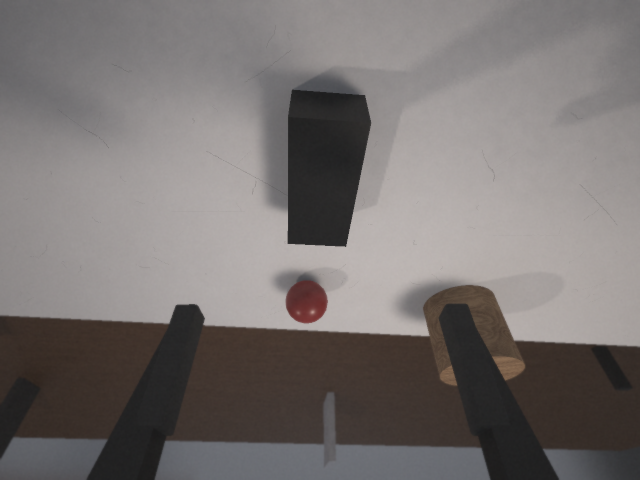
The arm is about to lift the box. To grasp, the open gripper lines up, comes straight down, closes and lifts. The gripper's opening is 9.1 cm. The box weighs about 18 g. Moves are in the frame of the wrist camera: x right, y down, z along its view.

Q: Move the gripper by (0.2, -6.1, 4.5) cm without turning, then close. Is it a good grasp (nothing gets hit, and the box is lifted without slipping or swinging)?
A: Yes.

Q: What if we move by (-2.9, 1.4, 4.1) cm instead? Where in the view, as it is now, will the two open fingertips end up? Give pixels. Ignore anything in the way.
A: (175, 321) and (354, 321)

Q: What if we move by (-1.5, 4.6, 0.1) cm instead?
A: (164, 431) and (400, 430)

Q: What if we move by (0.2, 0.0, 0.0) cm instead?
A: (208, 311) and (447, 310)

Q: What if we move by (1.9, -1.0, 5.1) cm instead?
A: (271, 272) and (440, 272)

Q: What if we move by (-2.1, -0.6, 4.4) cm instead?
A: (192, 280) and (368, 280)

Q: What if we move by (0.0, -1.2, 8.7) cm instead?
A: (251, 263) and (390, 263)

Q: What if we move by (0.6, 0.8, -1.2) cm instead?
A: (207, 343) and (473, 342)
